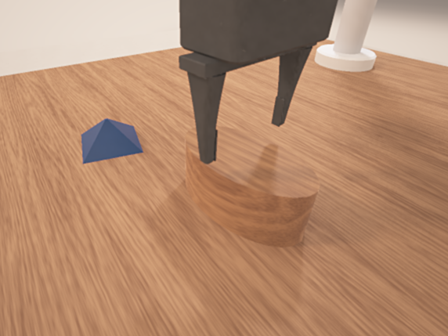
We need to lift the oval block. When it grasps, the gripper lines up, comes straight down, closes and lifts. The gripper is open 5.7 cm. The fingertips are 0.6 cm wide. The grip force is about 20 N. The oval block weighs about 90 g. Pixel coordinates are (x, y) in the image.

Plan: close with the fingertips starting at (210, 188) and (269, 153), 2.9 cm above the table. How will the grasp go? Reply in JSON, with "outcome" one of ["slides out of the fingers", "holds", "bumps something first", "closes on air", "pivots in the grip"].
{"outcome": "holds"}
